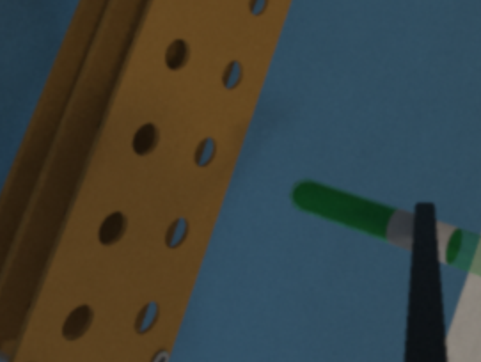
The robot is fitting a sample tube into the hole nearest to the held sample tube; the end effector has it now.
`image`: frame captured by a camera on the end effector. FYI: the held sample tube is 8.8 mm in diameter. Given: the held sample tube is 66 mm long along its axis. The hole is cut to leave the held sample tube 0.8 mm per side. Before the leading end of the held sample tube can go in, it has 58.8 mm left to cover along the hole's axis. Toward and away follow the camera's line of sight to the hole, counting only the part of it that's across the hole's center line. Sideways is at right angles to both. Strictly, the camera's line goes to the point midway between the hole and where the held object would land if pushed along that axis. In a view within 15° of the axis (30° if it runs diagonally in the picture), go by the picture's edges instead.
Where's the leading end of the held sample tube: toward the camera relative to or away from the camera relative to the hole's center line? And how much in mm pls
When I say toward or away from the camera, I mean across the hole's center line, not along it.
Toward, 0.6 mm
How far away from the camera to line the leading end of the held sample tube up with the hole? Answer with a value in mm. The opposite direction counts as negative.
0.6
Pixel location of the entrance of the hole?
(146, 139)
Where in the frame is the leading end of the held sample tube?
(293, 190)
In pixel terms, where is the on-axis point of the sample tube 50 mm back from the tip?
(456, 246)
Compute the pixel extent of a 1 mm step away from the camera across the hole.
2.4
